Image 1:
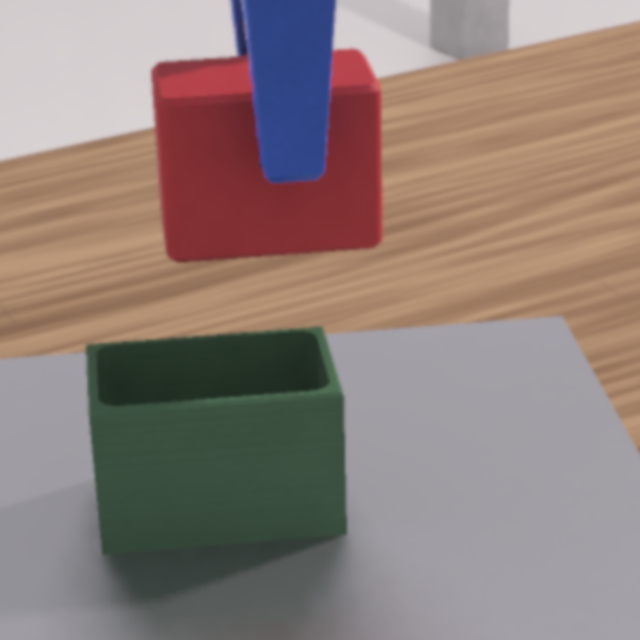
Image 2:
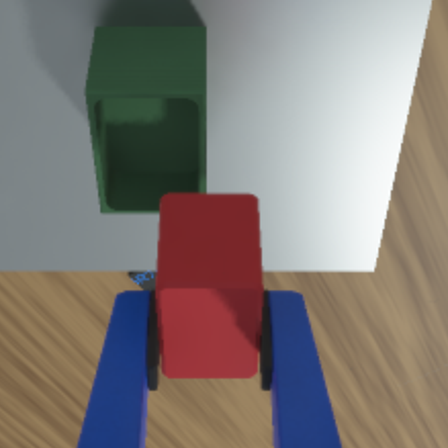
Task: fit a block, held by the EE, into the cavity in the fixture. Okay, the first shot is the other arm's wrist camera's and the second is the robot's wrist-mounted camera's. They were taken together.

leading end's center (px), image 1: (269,233)
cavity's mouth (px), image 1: (210,367)
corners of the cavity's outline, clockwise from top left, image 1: (95,346), (314,329), (332,389), (98,407)
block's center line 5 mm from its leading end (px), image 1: (268,196)
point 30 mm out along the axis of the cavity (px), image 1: (196,140)
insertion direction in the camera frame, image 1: [0.04, 0.85, 0.52]
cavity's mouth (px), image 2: (149,158)
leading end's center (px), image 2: (209,242)
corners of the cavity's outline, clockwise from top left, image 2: (92,98), (198,98), (200,210), (106,210)
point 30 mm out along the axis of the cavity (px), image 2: (140,282)
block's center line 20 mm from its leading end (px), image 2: (209,330)
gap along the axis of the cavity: 13 mm
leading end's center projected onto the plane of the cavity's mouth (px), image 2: (209,192)
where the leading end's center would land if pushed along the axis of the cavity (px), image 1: (273,326)
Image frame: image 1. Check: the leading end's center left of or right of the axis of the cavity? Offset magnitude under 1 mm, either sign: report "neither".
right
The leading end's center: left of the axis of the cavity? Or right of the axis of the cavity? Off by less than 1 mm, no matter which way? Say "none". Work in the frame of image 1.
right
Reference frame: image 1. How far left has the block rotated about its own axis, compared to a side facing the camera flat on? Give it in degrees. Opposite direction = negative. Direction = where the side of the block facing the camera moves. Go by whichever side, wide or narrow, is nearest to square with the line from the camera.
-4.7
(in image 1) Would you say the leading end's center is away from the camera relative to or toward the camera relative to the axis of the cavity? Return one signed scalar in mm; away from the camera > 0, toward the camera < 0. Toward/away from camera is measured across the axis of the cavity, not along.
12
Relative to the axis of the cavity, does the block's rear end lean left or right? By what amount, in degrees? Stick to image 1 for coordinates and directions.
0.0 deg
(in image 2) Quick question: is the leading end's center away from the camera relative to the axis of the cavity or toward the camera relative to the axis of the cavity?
away
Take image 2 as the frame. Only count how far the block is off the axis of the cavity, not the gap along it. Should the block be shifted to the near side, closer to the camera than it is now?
Yes
